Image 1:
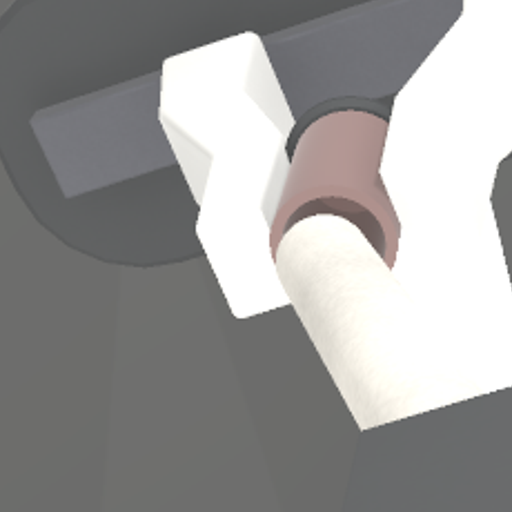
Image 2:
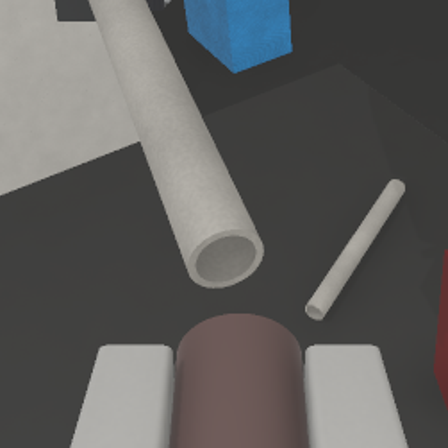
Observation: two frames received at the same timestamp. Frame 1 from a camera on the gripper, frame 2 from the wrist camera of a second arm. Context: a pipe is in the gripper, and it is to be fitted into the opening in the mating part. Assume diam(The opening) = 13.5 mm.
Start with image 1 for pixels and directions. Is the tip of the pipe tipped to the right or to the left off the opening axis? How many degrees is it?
12° left
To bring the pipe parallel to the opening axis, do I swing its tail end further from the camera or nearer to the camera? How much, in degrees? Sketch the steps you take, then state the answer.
Tip at (323, 261)
50 mm back along its center line: (400, 378)
If it were straight, that would be at (271, 472)
The difference has a component of 107.3 px nearer to the camera
At about 8.79 px/mm, that's 107.3 / 8.79 = 12.2 mm
Its tail end leans asin(12.2 / 50) = 14° that way, so its tip points further from the camera
Final answer: 14° further
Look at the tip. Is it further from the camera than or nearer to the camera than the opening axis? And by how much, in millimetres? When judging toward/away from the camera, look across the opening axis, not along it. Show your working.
Image 1: tip at (323, 261), opening at (333, 244)
Image 2: tip at (226, 259), opening at (239, 359)
Let g be the gap along the axis, d the offset away from image 1's camera, and s the offset to the right in image 1
s ≈ -0.8 mm
In image 1 it looks 2.3 mm out along the axis: 0.42 g + 0.91 d = 2.3
In image 2 it looks 14.1 mm out along the axis: 0.73 g - 0.57 d - 0.38 s = 14.1
Solving: g = 15.3 mm, d = -4.6 mm
Final answer: 4.6 mm nearer
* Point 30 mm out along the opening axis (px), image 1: (308, 351)
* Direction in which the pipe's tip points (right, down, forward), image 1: [-0.26, -0.22, 0.94]
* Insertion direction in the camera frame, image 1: [0.00, -0.41, 0.91]
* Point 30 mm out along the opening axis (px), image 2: (239, 220)
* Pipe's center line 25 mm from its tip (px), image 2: (182, 157)
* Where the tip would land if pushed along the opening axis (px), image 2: (224, 335)
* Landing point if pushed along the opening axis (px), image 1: (335, 211)
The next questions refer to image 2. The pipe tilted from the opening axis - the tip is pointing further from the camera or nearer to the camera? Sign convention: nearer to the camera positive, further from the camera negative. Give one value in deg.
-5
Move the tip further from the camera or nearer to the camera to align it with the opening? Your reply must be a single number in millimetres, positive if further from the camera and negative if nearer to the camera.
4.3
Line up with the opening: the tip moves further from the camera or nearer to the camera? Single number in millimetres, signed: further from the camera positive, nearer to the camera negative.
4.3
